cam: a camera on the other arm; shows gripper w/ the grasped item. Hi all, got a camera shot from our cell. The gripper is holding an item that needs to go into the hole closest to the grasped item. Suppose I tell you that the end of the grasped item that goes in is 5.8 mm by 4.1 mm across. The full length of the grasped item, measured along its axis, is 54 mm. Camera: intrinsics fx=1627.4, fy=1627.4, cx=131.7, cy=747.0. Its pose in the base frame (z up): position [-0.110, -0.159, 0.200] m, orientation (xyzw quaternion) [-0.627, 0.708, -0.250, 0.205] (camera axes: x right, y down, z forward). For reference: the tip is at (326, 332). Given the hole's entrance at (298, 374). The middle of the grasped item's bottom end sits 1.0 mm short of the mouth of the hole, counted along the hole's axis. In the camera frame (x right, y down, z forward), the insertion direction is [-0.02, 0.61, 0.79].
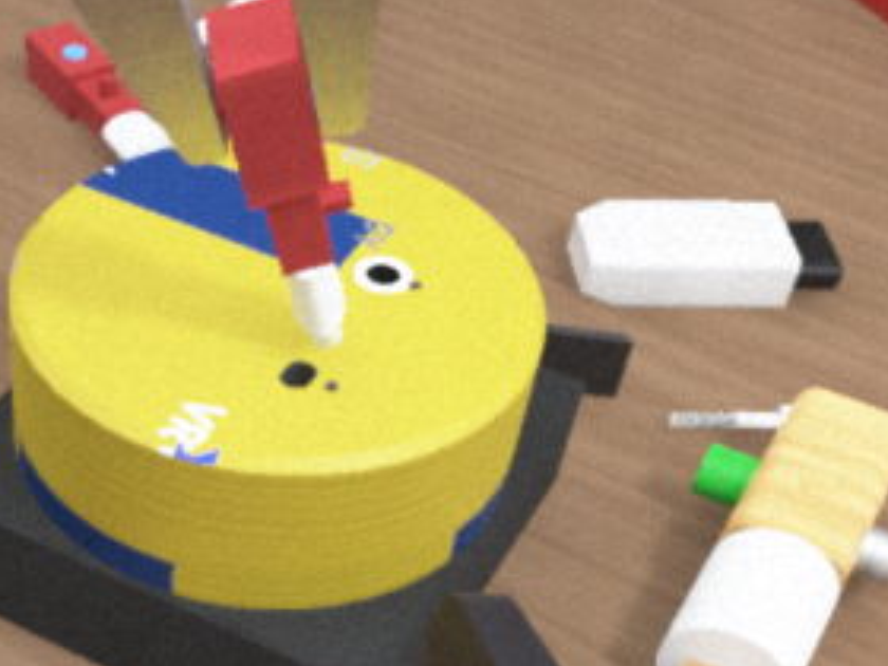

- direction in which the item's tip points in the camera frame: [0.26, 0.40, 0.88]
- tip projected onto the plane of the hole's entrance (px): (325, 338)

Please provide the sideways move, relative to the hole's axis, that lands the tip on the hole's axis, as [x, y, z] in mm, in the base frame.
[-7.4, 5.3, 0.0]

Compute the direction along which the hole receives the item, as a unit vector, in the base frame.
[0.00, 0.00, -1.00]

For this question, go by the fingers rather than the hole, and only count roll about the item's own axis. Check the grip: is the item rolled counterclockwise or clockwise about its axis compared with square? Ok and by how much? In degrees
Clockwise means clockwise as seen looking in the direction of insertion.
Can't tell exactly from this view: probably between 5.0 deg clockwise and 23.0 deg counterclockwise. I'd look again from closer, or from another side.

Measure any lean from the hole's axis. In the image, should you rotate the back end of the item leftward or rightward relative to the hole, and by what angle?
Rightward, 14.1°

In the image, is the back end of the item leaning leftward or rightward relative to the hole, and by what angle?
Leftward, 14.1°

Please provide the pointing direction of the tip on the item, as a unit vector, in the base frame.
[0.19, -0.31, -0.93]

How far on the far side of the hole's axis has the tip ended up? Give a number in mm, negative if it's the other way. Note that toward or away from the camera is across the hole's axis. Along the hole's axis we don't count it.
9

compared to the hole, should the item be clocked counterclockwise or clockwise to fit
clockwise

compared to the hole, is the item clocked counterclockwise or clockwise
counterclockwise

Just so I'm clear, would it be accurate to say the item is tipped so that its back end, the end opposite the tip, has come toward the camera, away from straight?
Yes

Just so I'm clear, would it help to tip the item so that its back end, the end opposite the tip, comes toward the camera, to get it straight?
No

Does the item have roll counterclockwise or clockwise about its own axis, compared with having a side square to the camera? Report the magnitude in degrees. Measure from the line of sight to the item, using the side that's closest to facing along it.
Unclear from this view: somewhere between 7.0 deg clockwise and 21.0 deg counterclockwise. I'd look again from closer, or from another side.

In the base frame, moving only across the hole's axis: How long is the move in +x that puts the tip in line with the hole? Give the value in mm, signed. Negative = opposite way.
-7
